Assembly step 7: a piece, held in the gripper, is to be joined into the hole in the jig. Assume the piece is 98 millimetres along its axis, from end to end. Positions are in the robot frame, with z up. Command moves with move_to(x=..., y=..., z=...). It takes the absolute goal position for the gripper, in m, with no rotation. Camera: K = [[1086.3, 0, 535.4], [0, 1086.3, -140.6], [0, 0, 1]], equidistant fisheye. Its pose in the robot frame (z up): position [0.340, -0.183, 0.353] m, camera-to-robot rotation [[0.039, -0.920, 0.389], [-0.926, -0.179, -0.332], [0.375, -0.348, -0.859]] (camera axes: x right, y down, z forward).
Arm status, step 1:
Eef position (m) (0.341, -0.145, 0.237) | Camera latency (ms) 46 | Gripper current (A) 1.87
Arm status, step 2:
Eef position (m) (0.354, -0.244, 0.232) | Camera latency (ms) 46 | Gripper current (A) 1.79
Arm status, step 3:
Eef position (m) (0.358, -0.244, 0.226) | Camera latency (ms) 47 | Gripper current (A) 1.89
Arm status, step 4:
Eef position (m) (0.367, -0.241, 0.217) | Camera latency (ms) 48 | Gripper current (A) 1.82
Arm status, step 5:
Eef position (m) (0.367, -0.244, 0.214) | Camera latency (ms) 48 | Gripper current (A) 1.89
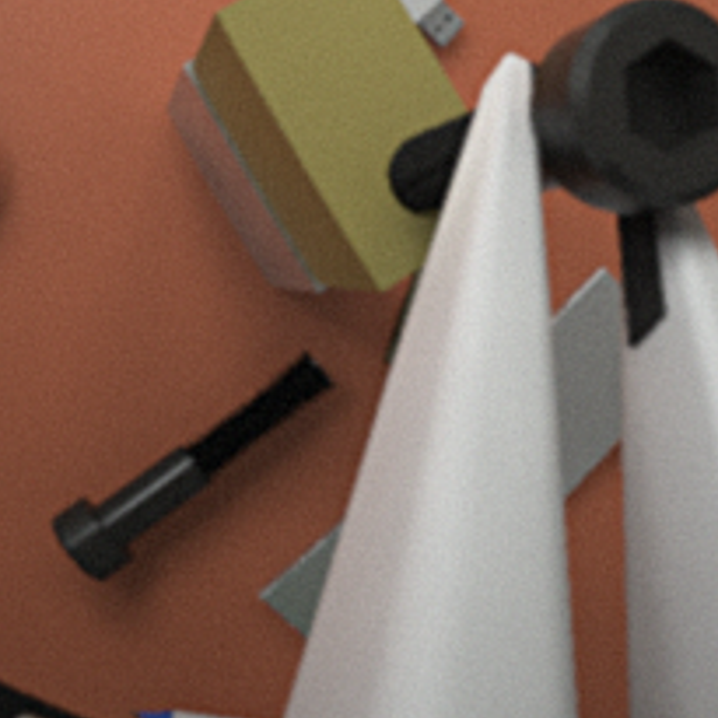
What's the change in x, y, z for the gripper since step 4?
(0.000, -0.003, -0.003)
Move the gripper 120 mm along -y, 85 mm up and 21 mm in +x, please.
move_to(x=0.388, y=-0.364, z=0.299)
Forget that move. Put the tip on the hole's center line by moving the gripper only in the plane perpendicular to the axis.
move_to(x=0.366, y=-0.245, z=0.214)
